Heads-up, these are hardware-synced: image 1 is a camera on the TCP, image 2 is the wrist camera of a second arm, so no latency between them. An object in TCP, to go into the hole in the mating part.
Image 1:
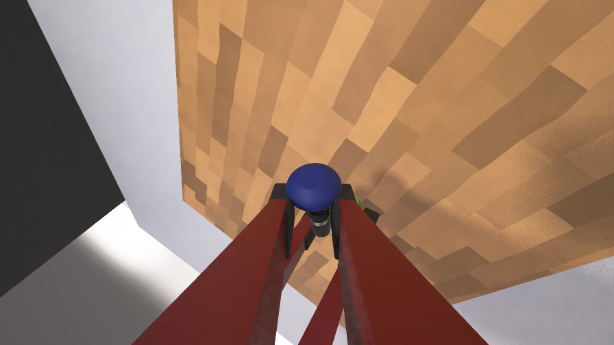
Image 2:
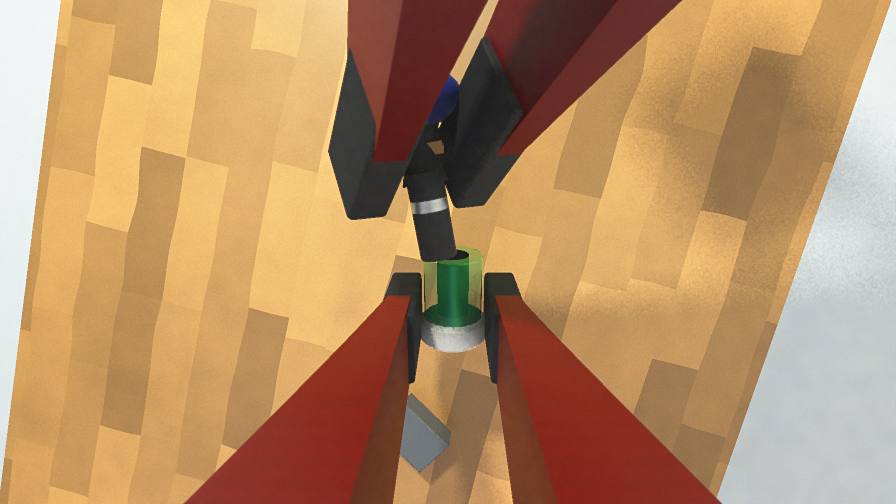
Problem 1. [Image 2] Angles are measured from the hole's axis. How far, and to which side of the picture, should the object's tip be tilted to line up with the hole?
10° to the left
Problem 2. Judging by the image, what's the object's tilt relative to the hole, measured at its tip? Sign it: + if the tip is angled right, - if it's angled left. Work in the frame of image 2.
10°
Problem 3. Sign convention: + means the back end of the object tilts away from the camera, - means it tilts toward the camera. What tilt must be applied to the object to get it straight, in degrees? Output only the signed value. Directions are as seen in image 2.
-6
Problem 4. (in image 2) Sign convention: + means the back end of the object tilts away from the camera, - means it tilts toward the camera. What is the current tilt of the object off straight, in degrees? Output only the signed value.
+6
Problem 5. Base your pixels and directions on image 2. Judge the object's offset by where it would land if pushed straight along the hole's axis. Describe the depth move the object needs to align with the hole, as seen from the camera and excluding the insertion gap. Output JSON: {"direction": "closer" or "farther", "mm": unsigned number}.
{"direction": "farther", "mm": 22}
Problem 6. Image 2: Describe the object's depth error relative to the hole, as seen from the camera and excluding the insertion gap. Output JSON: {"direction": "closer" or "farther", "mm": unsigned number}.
{"direction": "closer", "mm": 22}
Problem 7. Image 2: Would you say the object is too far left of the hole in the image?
Yes
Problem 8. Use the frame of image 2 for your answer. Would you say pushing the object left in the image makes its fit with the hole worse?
Yes
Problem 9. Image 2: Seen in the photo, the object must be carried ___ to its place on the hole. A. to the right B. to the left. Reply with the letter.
A
